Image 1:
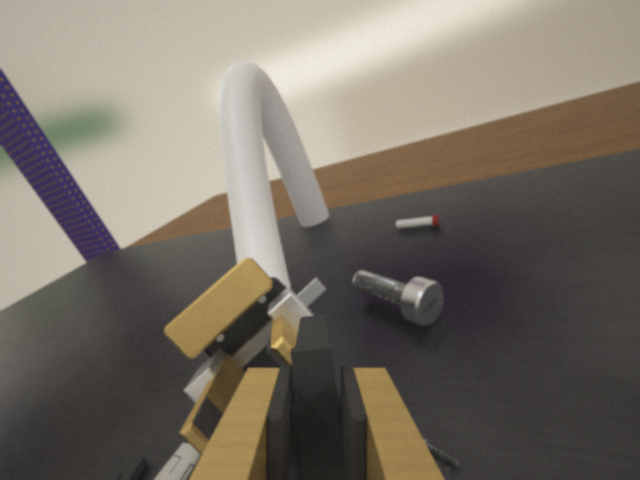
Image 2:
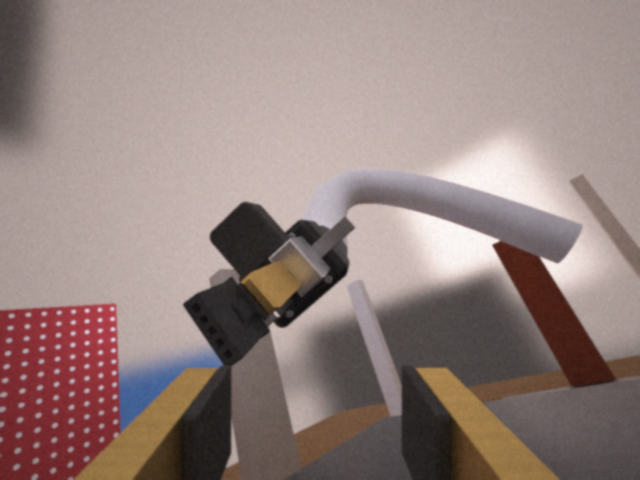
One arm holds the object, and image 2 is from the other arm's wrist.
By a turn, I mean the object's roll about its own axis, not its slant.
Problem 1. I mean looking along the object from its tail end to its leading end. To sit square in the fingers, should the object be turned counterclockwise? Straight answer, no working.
No
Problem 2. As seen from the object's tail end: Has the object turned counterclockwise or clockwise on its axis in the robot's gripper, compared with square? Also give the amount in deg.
6° counterclockwise
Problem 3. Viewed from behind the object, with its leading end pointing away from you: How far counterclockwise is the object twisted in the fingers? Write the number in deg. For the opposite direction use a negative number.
6
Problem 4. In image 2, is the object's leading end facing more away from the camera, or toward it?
Toward
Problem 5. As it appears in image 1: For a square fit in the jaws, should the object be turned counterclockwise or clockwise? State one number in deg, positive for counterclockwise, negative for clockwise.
-6
